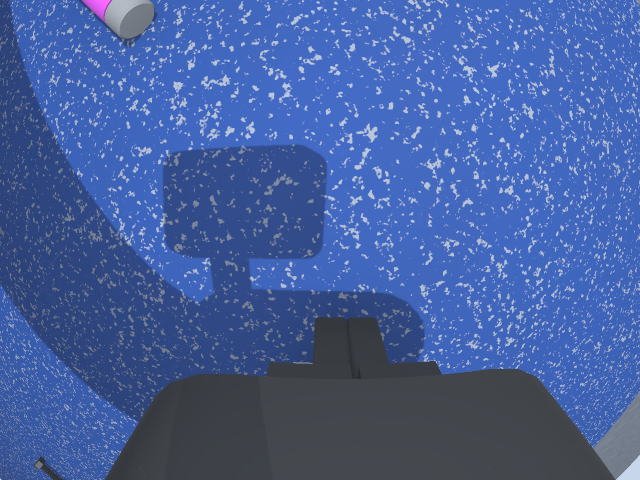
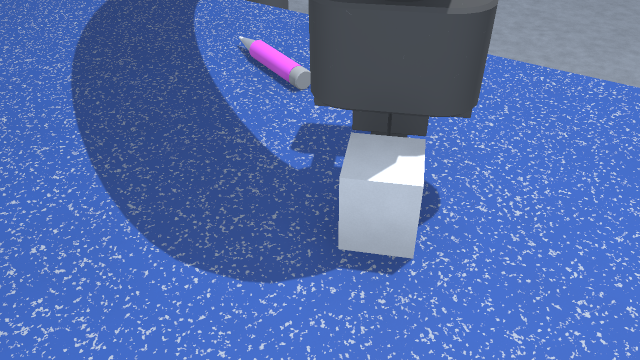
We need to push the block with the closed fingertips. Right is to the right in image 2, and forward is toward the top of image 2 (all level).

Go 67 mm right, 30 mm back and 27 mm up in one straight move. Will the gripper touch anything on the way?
No.
